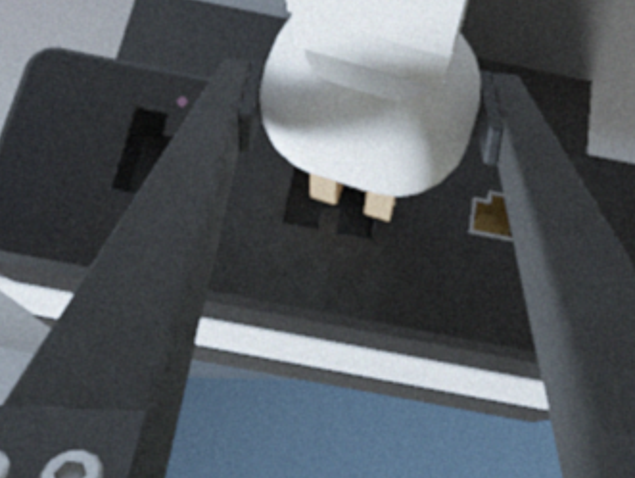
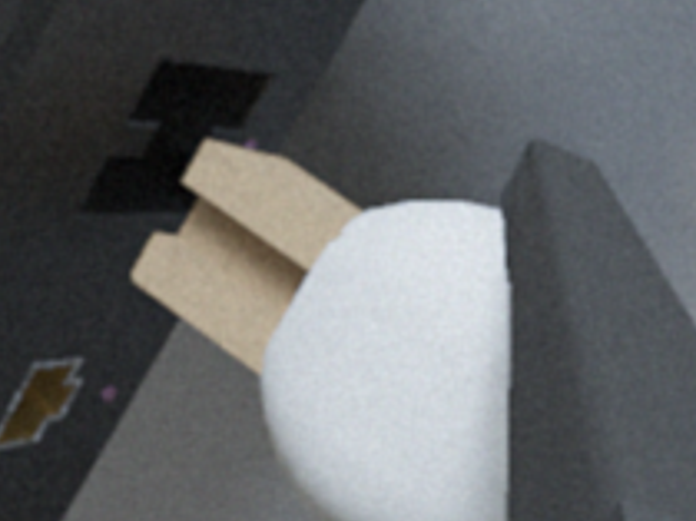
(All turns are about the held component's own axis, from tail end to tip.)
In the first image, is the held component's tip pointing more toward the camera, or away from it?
Away
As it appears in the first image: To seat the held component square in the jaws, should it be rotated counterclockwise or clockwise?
Counterclockwise
